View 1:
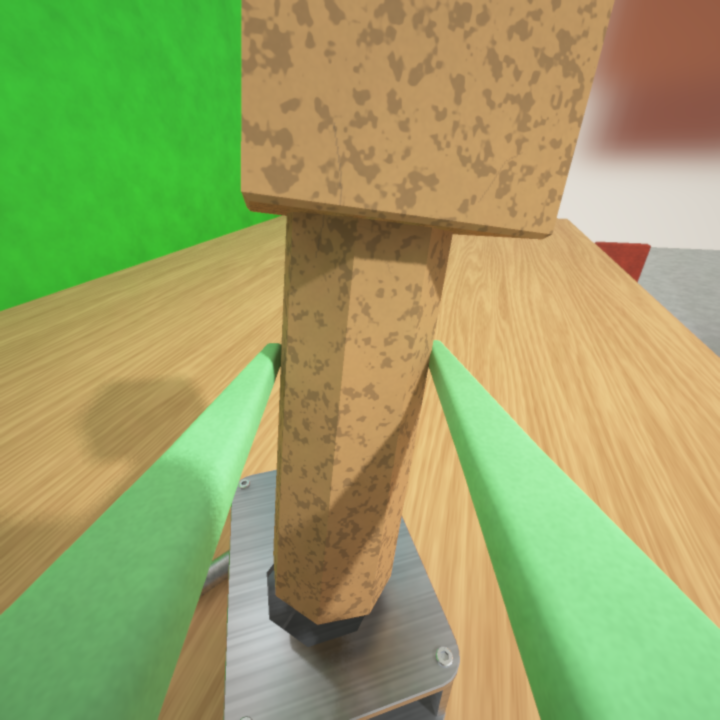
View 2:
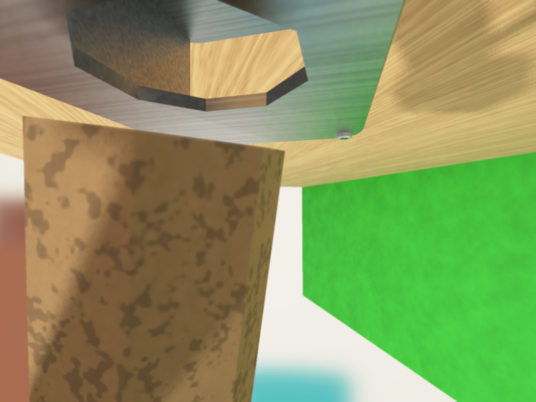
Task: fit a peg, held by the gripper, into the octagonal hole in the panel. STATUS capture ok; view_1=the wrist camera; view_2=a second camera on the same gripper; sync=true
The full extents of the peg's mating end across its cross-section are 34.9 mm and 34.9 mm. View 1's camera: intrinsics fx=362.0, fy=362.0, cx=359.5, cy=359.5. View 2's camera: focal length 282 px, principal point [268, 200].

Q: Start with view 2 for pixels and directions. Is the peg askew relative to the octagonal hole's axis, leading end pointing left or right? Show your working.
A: Leading end at [172, 136]
30 mm back along its center line: [161, 304]
If it were straight, that would be at [172, 322]
The difference has a component of 13.3 px left
At about 6.24 px/mm, that's 13.3 / 6.24 = 2.1 mm
Its back end leans asin(2.1 / 30) = 4° that way, so its leading end points right
=> Right

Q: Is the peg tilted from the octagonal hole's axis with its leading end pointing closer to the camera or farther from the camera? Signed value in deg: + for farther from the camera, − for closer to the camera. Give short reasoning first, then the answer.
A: If it were straight, the peg would be seen about 77° from end-on
It's seen about 90° from end-on
Its back end leans 90 - 77 = 13° farther from the camera, so its leading end points closer to the camera
=> -13

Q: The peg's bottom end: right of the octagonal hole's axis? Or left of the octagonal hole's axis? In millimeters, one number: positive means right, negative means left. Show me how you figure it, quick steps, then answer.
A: Leading end at [172, 136], octagonal hole at [198, 73]
Gap along the axis ≈ 11.0 mm
Pushed straight in, it lands at [172, 68]
Its miss has a component of 25.9 px left
Scale that way ≈ 6.31 px/mm
Offset = 25.9 / 6.31 = 4.1 mm
=> -4.1
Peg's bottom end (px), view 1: [331, 564]
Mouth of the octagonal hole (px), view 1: [322, 579]
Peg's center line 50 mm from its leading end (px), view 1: [346, 424]
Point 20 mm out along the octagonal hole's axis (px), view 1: [317, 542]
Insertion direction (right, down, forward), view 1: [0.02, 0.86, 0.50]
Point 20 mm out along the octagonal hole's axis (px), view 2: [198, 191]
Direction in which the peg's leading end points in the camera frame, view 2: [0.13, -0.98, -0.17]
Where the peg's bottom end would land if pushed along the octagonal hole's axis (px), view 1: [333, 583]

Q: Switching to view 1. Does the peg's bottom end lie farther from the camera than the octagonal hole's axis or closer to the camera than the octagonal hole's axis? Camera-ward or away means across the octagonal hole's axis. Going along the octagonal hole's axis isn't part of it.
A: Closer

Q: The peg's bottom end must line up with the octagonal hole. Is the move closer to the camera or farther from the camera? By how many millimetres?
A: Farther, 2.3 mm
